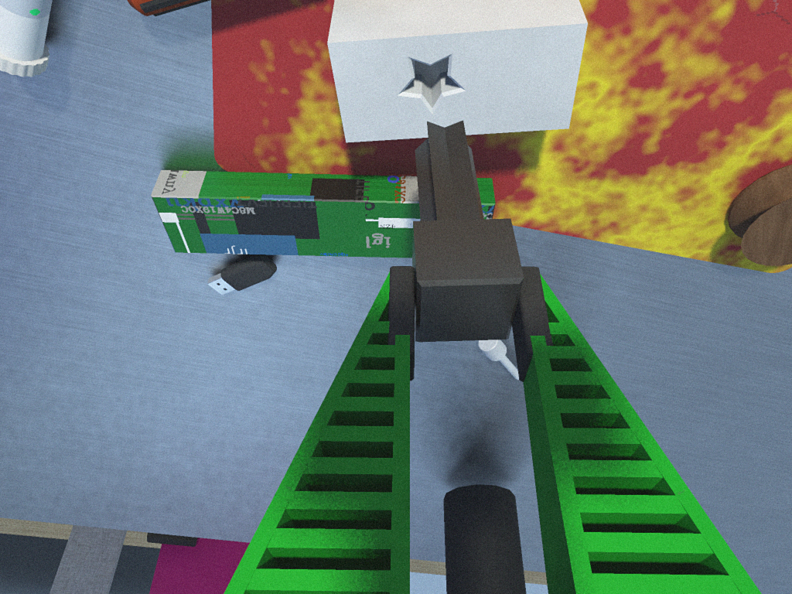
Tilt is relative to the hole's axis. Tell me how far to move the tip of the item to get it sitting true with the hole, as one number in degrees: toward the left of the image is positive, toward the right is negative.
-3°
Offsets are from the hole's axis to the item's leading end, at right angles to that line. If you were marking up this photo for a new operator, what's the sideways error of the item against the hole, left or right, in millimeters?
Right, 3.1 mm
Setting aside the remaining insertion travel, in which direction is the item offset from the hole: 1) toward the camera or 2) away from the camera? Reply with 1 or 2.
2
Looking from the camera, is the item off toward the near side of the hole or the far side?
Far side
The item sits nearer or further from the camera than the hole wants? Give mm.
Further, 4.7 mm.
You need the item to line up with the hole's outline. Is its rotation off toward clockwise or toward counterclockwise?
It's off toward clockwise.
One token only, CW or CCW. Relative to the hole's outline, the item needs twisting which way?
CCW
